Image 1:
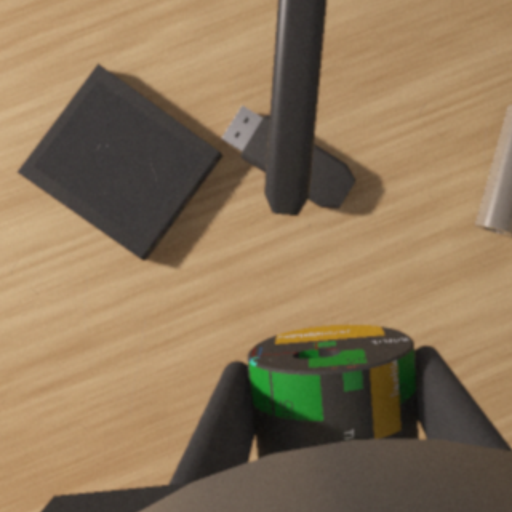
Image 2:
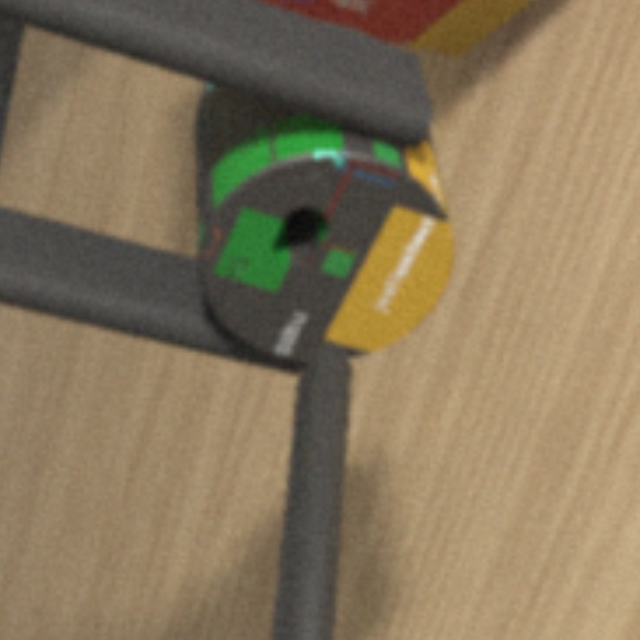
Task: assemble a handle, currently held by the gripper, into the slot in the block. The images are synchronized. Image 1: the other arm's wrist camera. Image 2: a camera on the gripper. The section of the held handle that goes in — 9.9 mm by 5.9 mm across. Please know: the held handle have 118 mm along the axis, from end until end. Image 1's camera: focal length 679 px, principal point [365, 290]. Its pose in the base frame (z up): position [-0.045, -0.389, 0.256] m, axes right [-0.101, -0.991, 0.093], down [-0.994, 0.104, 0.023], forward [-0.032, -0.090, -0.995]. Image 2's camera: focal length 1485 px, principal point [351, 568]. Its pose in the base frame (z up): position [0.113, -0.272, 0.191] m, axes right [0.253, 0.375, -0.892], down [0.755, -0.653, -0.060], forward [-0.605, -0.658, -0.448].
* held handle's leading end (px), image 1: [285, 213]
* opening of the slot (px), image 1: [316, 353]
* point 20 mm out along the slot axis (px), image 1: [309, 267]
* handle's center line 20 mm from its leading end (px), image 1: [292, 120]
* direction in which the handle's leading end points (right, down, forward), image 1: [-0.11, 0.96, 0.26]
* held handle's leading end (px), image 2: [326, 355]
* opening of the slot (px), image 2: [300, 236]
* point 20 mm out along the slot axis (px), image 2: [309, 321]
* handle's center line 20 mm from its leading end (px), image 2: [316, 472]
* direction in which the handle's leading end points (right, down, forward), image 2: [0.05, -0.82, 0.56]
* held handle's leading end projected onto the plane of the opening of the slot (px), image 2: [309, 213]
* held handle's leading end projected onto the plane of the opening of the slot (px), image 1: [297, 355]
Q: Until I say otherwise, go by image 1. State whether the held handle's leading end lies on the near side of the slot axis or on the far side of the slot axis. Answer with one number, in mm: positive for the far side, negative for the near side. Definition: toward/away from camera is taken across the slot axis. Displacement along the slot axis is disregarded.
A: 0
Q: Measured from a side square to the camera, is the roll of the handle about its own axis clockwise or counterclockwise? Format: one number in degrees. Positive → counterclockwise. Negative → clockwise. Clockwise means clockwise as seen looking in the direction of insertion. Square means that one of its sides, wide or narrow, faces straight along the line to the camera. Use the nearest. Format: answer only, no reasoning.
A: -3
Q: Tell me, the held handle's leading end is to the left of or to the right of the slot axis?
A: left
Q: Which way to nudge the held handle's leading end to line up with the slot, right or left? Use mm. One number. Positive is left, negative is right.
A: -4
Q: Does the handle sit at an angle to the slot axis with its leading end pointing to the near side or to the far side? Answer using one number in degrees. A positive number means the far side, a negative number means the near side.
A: 5
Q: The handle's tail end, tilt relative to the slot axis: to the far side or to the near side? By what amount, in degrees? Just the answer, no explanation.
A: 5° to the near side
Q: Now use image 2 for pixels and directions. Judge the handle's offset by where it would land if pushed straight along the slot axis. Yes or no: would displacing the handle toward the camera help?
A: No
